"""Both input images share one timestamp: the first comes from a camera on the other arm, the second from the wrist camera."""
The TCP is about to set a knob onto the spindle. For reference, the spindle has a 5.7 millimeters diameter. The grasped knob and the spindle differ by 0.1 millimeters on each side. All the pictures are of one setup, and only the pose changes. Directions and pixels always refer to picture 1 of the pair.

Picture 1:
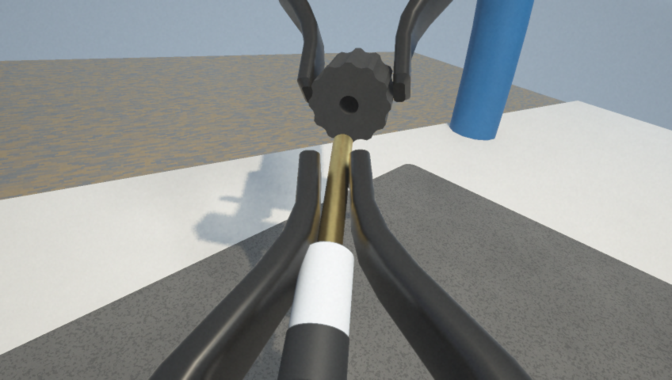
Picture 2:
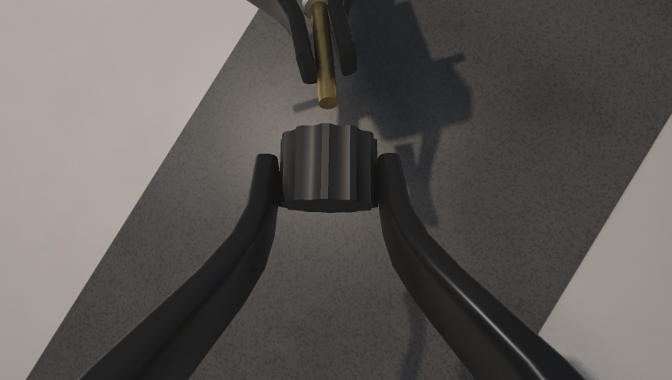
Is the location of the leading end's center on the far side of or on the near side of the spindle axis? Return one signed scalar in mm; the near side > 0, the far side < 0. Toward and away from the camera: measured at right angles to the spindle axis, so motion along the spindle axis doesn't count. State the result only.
3

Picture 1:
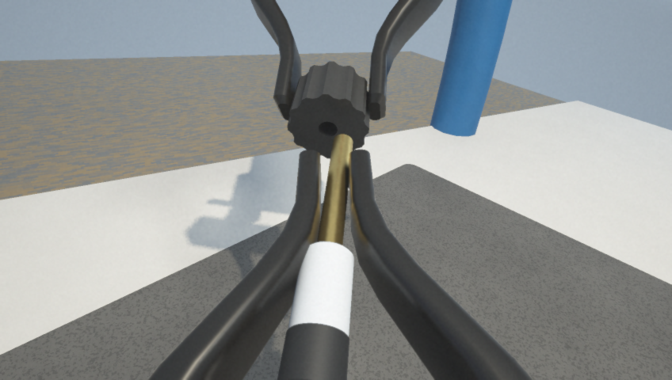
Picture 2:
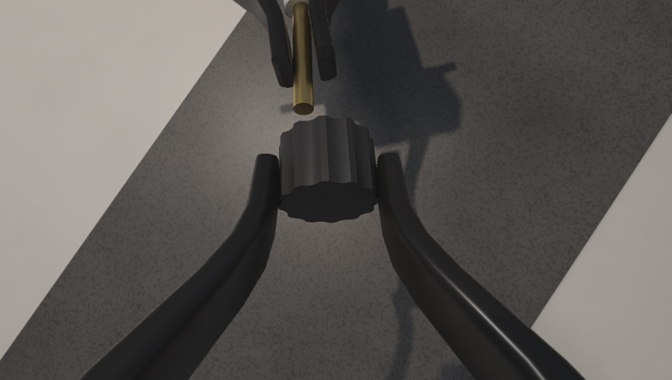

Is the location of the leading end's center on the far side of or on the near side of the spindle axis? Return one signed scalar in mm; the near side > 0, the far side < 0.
-4

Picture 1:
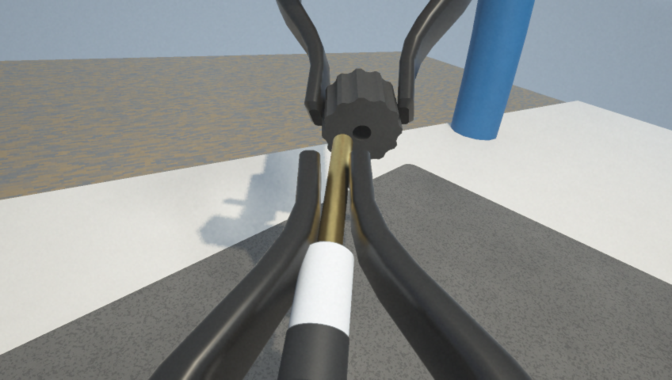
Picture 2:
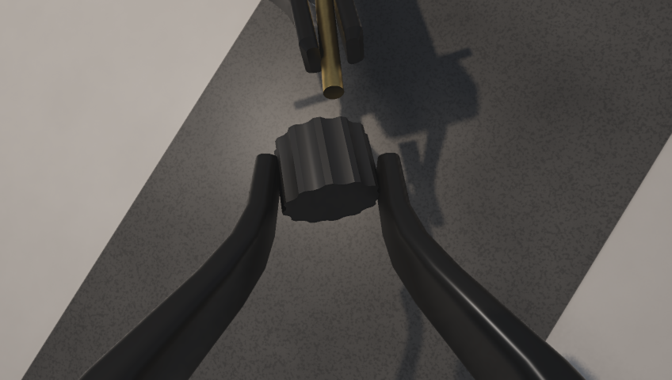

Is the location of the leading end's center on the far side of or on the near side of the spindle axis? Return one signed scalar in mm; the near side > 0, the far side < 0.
-5

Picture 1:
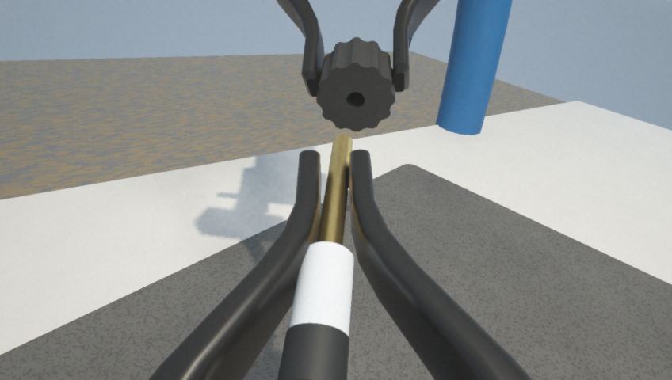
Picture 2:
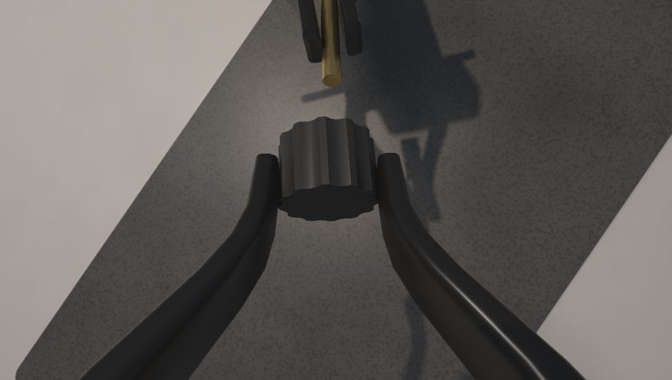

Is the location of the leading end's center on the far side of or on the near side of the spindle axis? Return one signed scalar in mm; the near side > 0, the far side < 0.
0

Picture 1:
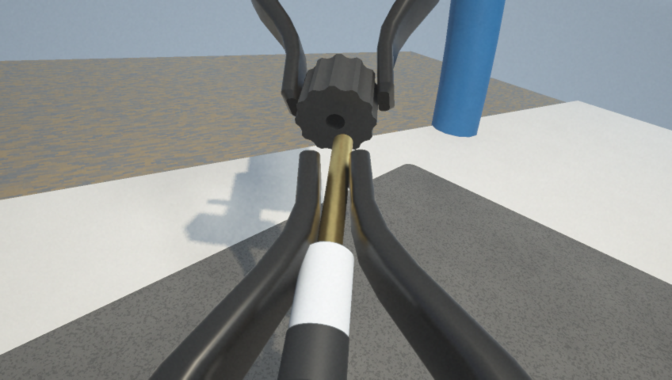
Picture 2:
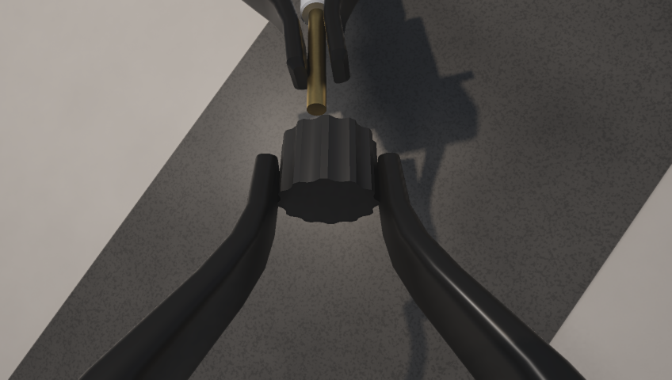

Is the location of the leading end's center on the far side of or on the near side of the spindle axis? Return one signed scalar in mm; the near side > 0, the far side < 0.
-2
